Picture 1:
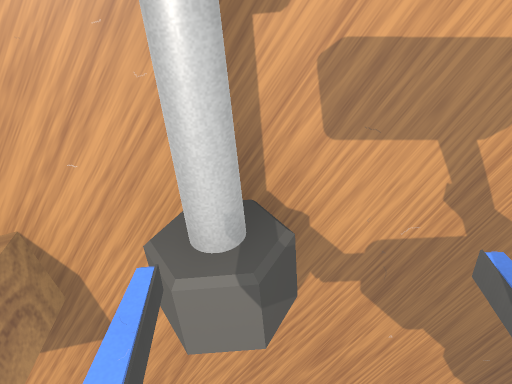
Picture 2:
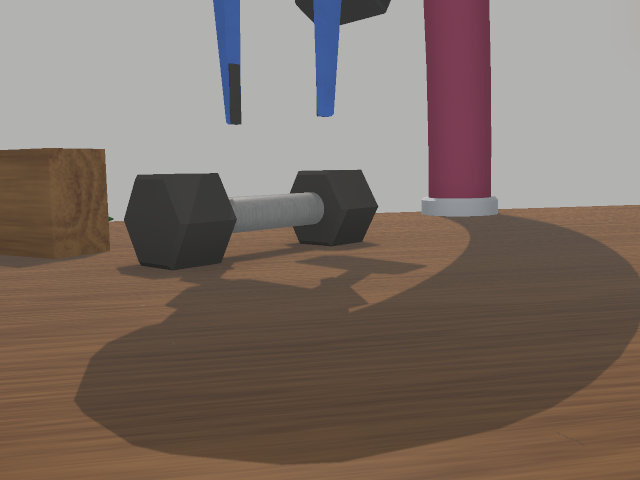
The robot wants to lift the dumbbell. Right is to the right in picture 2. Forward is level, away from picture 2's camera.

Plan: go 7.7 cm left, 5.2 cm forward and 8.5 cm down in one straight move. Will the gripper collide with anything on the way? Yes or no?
Yes
